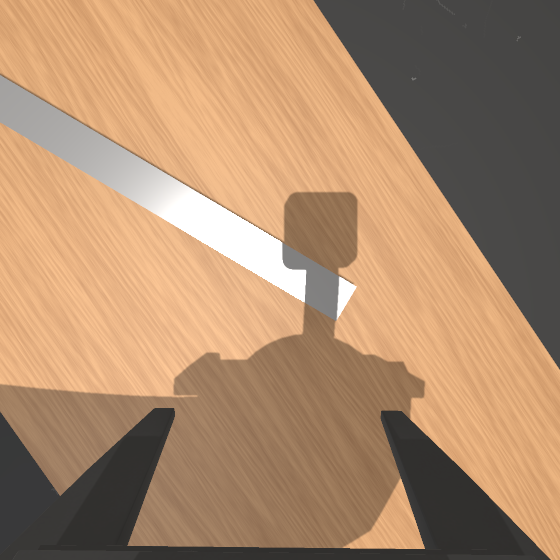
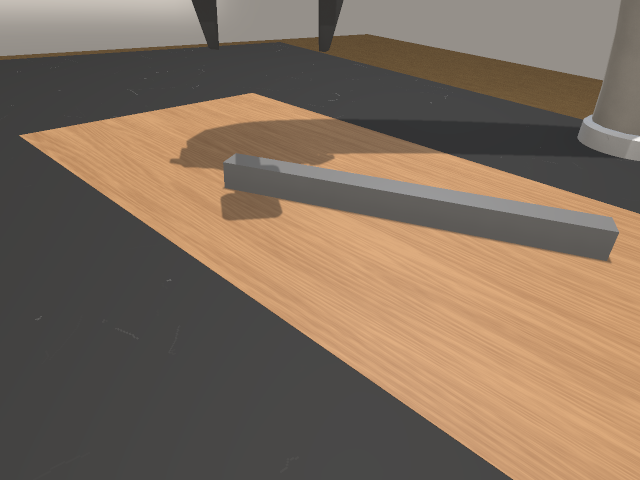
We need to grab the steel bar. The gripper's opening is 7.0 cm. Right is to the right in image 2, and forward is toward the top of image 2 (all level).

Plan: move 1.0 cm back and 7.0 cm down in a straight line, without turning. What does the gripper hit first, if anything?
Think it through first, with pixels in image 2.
Path of the gripper's tip: (270, 50) to (269, 151)
Height above the table: 8.5 cm to 1.5 cm
Nothing is in the way.
Answer: Nothing
